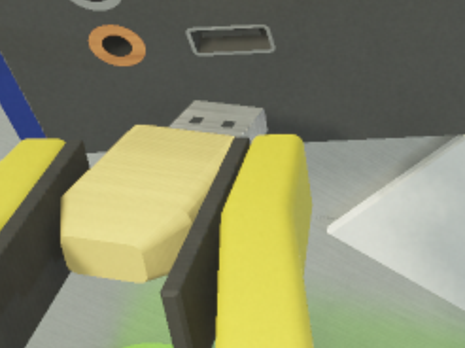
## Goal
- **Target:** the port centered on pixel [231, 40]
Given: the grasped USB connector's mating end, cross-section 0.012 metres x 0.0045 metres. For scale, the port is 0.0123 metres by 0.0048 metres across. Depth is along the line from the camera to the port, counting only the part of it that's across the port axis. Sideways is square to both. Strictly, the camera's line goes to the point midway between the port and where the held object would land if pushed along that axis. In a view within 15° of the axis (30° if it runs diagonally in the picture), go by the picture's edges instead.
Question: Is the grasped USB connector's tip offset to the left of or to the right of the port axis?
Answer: right
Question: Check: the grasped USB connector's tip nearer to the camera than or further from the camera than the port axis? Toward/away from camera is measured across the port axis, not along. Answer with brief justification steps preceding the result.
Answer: Leading end at (231, 115), port at (231, 40)
Gap along the axis ≈ 10.4 mm
Pushed straight in, it lands at (245, 71)
Its miss has a component of 25.9 px further from the camera
Scale that way ≈ 4.37 px/mm
Offset = 25.9 / 4.37 = 5.9 mm
So: further
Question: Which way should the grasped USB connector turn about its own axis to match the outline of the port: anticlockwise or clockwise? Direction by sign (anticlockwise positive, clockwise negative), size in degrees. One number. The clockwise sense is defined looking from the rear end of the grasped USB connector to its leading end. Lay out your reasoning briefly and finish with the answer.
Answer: Across its leading end, its midline runs from (196, 111) to (266, 119)
Matched to the port, that would run from (196, 112) to (266, 118)
So it's rolled about 2° clockwise
So: 2
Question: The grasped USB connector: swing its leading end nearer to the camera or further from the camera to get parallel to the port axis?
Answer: nearer
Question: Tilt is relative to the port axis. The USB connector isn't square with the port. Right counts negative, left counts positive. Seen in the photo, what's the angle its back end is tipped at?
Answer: 16°
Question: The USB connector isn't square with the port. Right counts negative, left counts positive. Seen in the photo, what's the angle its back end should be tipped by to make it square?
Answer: -16°
